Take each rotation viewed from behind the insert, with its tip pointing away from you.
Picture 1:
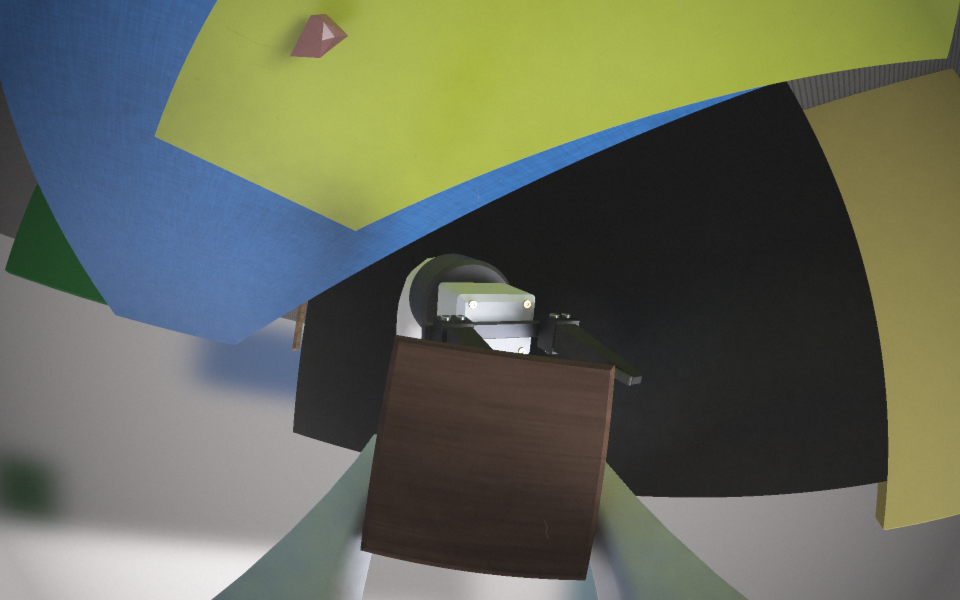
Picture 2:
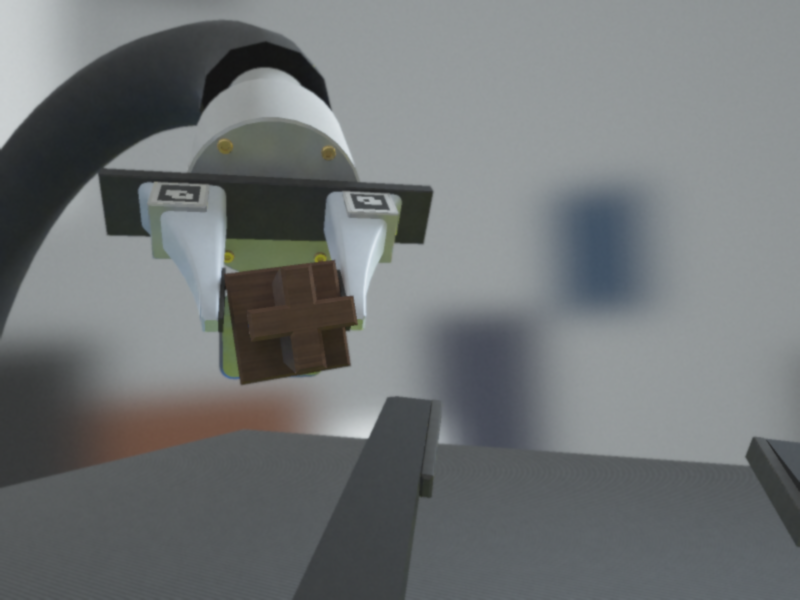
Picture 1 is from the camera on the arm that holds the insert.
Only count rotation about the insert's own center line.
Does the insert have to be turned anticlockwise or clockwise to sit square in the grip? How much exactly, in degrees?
8° anticlockwise

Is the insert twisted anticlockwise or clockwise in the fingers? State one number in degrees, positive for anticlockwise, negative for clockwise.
-8

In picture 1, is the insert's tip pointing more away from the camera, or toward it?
away
